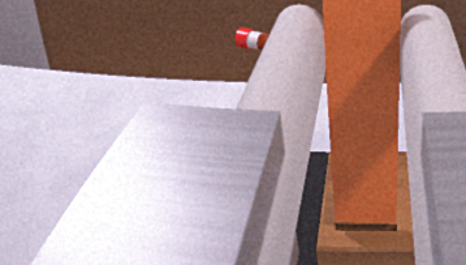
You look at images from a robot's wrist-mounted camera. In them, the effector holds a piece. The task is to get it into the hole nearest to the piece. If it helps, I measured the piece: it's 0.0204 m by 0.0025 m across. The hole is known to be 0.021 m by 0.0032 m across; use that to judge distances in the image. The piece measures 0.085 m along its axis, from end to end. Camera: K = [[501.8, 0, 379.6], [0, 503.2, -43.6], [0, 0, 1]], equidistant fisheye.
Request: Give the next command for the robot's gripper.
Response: It's lined up and straight, so guide it straight in.
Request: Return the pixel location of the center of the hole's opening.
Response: [365, 227]
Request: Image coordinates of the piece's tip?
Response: [365, 220]
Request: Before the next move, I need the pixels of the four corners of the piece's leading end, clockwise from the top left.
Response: [335, 217], [395, 217], [396, 222], [335, 222]
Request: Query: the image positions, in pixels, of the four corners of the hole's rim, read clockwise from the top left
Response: [335, 223], [396, 223], [397, 230], [334, 229]
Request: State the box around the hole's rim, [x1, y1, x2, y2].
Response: [334, 223, 397, 230]
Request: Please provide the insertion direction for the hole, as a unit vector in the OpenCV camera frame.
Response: [0.00, 0.96, 0.28]
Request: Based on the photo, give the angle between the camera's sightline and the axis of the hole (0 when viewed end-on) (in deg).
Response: 43 deg
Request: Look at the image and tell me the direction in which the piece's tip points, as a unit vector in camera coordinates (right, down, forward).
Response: [0.00, 0.96, 0.28]
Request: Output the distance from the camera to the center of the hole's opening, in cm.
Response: 17.9 cm
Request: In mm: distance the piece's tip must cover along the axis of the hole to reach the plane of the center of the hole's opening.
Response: 3.5 mm
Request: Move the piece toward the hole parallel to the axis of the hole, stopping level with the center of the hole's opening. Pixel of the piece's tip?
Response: [365, 227]
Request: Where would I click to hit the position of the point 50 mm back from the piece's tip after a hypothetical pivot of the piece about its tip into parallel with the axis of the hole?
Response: [363, 98]
